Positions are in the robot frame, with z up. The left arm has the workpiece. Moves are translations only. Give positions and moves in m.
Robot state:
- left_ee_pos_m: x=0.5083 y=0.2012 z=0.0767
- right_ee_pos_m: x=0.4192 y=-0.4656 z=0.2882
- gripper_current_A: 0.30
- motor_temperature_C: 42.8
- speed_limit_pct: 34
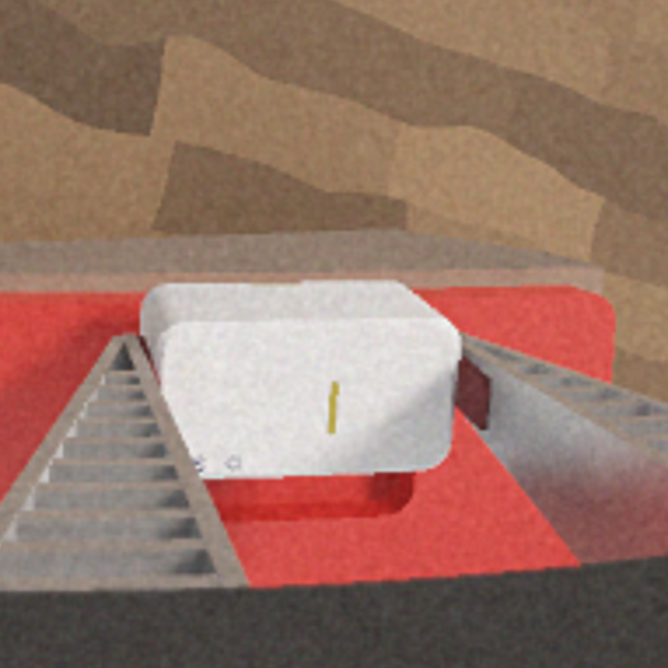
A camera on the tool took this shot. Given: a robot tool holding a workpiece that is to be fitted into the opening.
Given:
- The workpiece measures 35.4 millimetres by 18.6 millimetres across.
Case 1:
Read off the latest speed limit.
34%
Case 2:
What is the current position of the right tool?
x=0.4192 y=-0.4656 z=0.2882
